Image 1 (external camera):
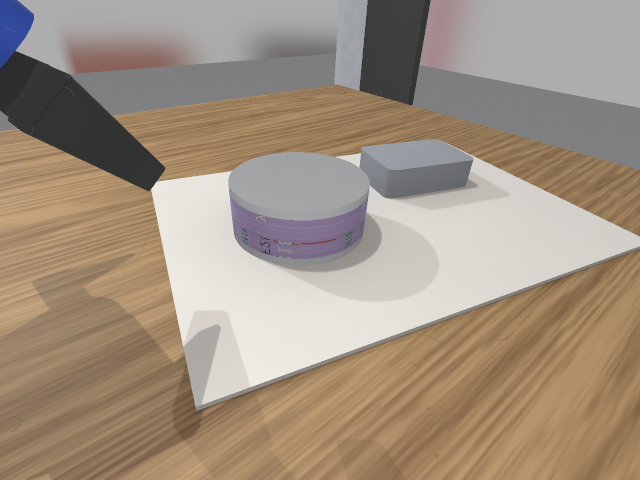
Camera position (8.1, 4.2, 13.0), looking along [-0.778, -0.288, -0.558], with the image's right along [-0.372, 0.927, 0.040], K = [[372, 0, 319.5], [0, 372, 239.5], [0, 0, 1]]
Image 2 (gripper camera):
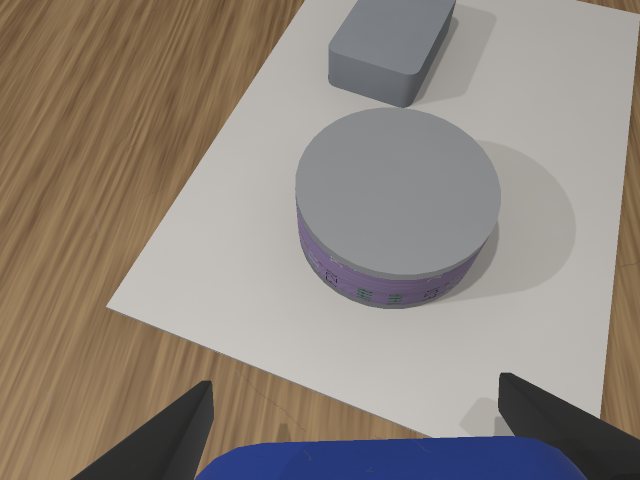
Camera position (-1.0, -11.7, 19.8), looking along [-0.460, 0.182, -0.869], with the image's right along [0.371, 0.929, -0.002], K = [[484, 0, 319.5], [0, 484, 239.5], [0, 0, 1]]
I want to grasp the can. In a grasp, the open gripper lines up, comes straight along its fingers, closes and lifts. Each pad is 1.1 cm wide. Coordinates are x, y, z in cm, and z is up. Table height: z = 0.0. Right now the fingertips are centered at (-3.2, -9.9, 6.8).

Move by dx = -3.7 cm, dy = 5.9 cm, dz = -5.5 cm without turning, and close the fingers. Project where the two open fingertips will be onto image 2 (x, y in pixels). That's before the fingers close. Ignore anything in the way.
(350, 287) and (529, 282)

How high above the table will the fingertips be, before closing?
1.3 cm

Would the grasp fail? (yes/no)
yes
